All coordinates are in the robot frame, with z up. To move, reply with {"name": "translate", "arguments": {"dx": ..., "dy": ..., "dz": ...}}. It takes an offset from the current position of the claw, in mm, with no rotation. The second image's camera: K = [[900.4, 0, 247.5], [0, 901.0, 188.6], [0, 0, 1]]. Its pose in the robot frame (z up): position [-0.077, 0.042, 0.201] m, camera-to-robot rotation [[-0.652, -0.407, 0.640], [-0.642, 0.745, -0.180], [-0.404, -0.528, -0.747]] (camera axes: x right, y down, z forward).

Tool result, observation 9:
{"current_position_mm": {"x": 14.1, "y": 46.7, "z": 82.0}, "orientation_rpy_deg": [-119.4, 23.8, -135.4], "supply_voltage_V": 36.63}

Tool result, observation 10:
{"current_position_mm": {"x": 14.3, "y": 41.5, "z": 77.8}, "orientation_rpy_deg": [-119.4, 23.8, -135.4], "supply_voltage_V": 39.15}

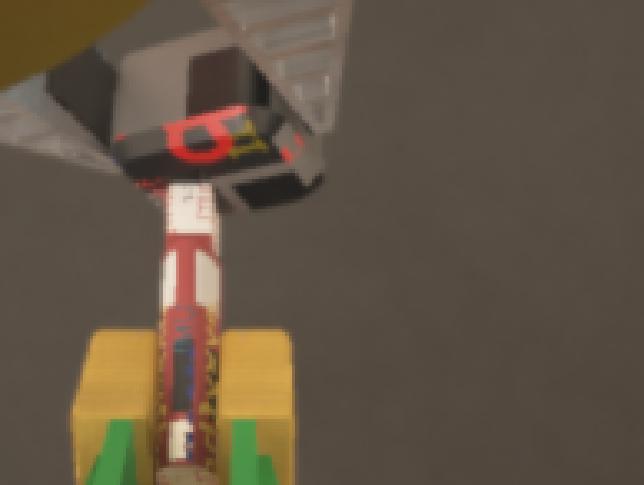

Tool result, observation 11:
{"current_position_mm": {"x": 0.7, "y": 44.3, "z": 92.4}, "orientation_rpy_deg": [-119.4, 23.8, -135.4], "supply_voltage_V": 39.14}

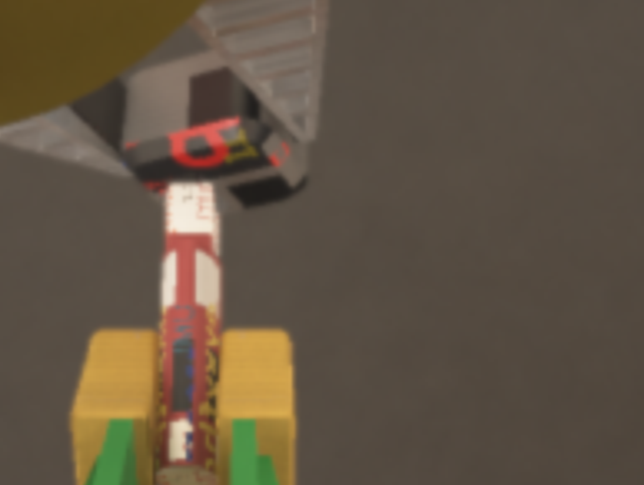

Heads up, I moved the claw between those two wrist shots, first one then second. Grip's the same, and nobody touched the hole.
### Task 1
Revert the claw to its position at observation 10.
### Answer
{"name": "translate", "arguments": {"dx": 13.6, "dy": -2.8, "dz": -14.6}}
